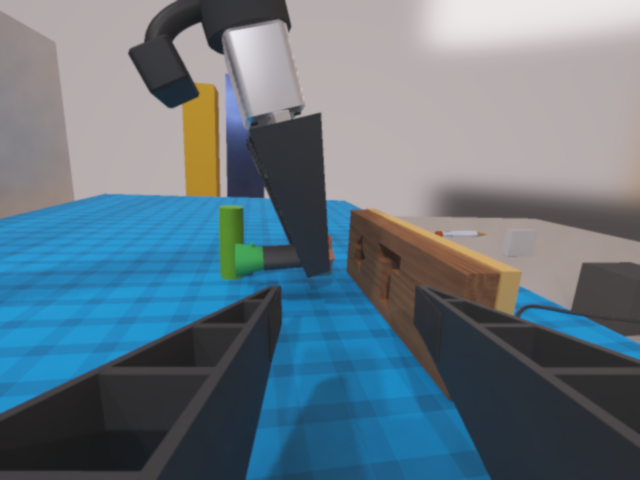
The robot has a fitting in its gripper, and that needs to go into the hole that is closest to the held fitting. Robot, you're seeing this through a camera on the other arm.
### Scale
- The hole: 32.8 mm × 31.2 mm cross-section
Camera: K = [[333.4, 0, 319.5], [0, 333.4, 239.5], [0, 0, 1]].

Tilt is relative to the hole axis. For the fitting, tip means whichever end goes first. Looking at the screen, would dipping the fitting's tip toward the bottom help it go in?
Yes

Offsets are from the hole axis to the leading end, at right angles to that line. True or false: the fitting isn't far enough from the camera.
True

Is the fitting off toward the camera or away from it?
toward

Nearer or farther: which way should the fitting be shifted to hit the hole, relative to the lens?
Farther
